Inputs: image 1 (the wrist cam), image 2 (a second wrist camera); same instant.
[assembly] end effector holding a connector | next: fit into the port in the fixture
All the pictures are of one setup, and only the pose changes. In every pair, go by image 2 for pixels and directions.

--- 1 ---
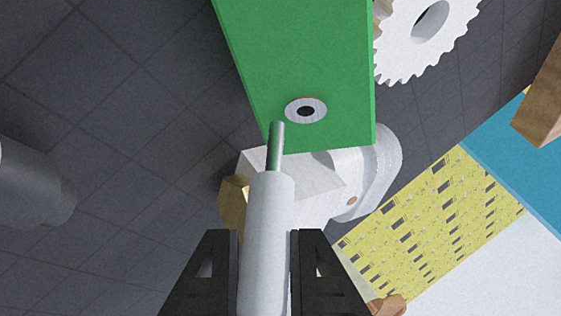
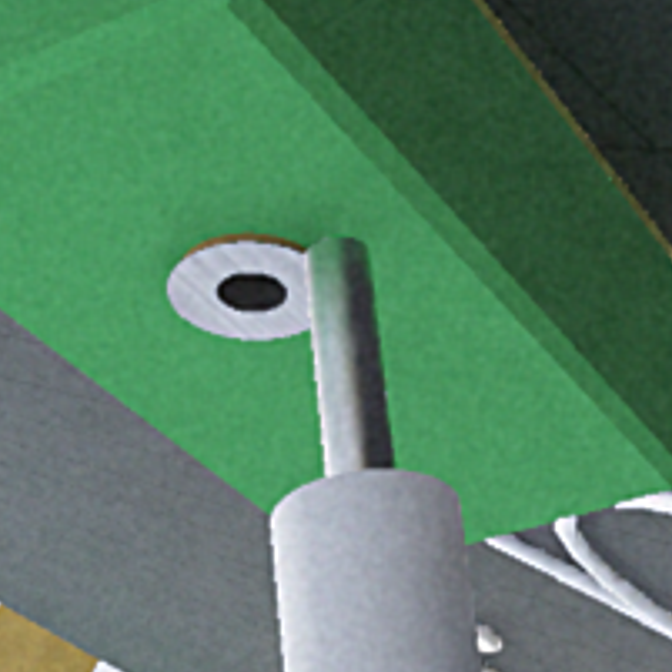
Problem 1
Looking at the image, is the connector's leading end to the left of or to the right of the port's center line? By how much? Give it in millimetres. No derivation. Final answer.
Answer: 5 mm right

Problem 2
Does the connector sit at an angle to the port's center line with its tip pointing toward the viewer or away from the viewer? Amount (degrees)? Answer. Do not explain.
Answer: 2° toward

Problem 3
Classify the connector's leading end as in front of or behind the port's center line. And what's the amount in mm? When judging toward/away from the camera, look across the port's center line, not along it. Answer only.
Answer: 6 mm in front
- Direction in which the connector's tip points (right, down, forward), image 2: [-0.11, -0.92, 0.38]

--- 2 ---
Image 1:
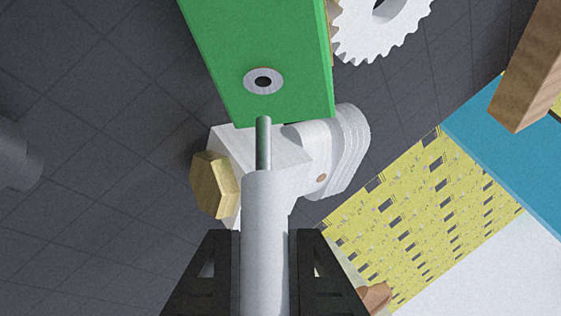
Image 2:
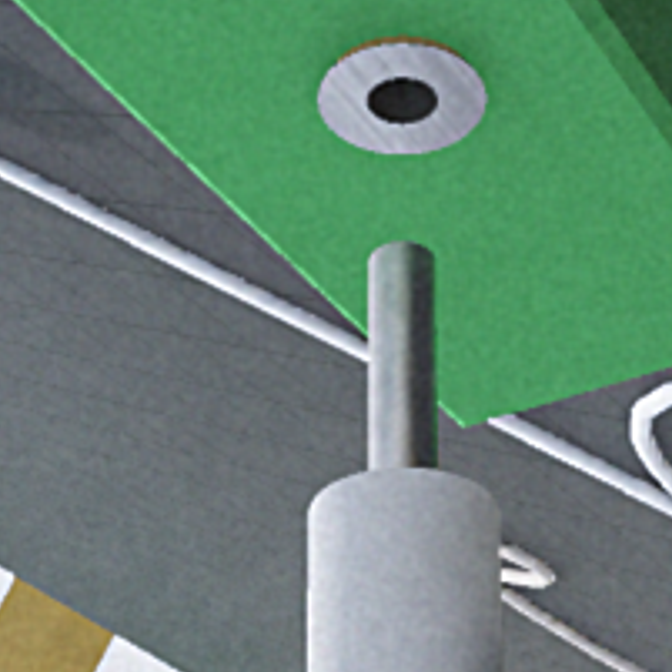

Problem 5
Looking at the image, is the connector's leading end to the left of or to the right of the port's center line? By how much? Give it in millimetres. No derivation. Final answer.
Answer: 0 mm

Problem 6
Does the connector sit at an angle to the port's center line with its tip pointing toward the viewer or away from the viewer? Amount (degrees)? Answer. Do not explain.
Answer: 0°

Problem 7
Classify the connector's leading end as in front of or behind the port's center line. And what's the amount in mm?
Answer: 0 mm
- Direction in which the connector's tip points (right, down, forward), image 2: [-0.01, -0.91, 0.41]

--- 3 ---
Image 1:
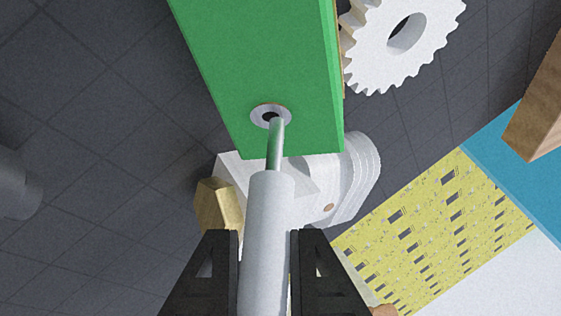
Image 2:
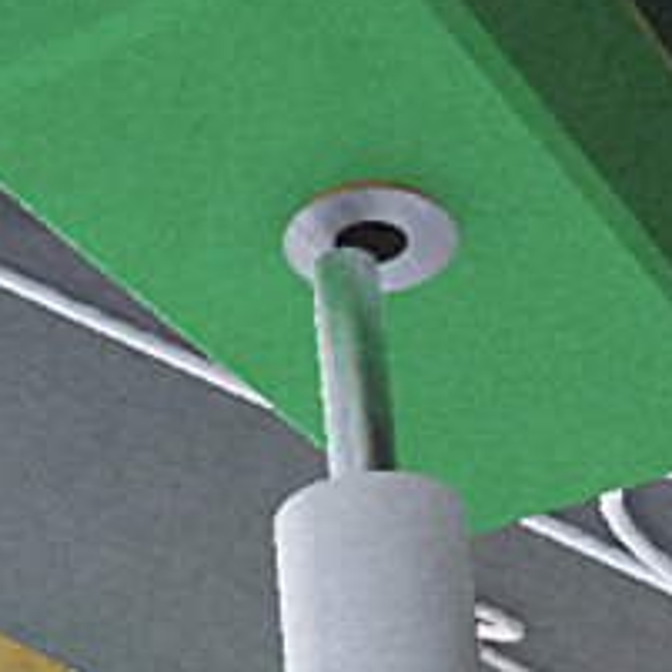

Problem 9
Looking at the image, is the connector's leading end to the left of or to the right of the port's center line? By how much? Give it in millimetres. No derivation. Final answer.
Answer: 2 mm left

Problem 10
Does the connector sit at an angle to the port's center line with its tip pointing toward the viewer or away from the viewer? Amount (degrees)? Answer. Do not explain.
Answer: 0°

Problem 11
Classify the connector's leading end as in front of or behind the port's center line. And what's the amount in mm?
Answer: 0 mm
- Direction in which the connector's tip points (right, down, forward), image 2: [-0.10, -0.90, 0.42]

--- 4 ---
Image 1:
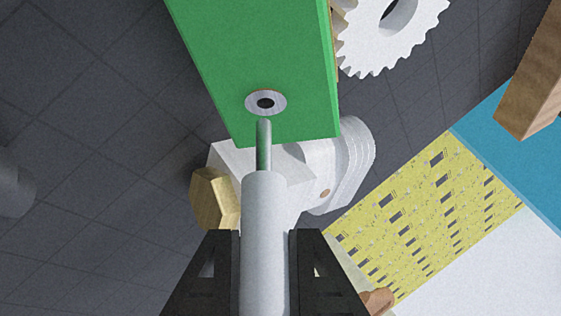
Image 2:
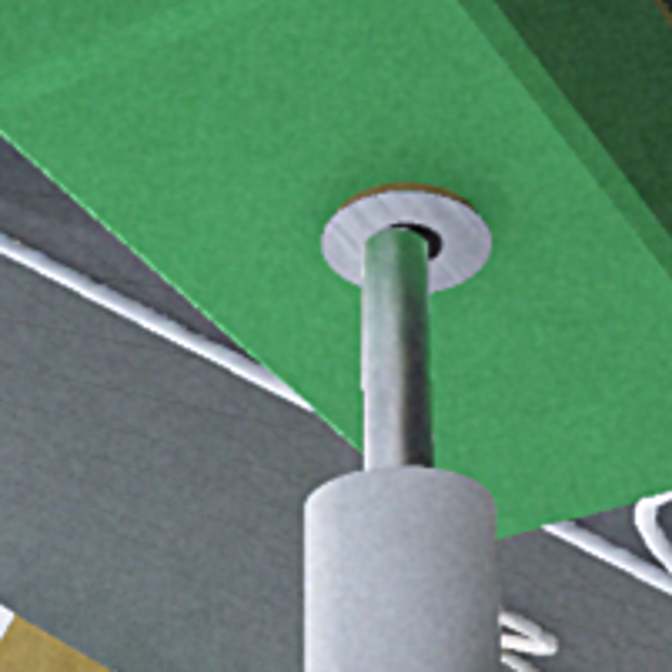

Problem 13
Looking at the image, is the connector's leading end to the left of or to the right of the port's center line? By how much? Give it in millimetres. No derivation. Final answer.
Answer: 1 mm left

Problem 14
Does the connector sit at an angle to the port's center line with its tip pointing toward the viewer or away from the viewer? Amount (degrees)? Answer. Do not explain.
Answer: 3° toward

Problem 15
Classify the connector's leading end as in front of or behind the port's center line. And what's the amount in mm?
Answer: 4 mm in front
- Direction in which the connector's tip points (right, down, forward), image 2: [-0.02, -0.93, 0.37]
